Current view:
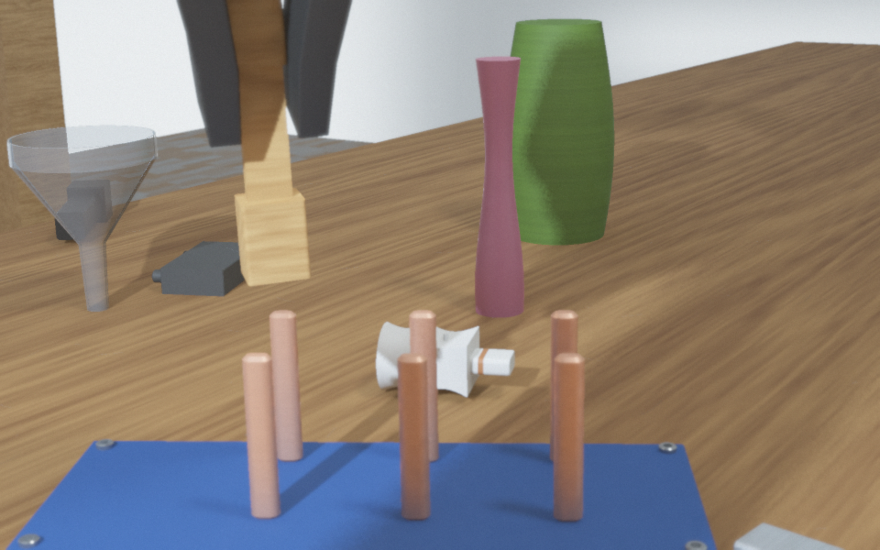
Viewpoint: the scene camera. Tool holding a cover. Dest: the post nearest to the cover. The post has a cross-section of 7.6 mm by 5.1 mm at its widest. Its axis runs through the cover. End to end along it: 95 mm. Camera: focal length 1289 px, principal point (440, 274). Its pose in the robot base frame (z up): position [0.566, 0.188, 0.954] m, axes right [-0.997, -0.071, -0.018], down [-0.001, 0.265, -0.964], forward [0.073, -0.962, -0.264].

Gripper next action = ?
Swing the cover's upper end 3° to the far side, pivoting on its leading end. Turn it 20° clockwise, as seen from its upper end. Shift the cover 0.0013 m right and 0.0059 m to the far side. Then slide it straight on.

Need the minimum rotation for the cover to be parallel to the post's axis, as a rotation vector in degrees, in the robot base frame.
[3, -1, 0]

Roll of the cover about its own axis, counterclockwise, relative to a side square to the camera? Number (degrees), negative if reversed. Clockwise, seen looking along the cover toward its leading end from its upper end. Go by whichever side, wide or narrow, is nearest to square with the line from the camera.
8

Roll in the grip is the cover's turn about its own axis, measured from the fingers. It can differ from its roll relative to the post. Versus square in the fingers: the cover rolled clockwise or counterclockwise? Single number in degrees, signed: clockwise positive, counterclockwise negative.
0

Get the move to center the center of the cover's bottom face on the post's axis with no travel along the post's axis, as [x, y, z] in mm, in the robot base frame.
[-0.1, -6.1, 0.0]

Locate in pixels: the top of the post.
(282, 312)

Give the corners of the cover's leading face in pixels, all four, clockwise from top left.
(240, 271), (301, 264), (311, 279), (249, 287)

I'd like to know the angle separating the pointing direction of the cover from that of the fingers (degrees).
20

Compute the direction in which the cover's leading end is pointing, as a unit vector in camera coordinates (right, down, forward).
[0.04, 0.95, 0.31]

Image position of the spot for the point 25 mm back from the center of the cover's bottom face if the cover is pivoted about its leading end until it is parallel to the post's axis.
(271, 186)

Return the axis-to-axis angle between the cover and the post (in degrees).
3
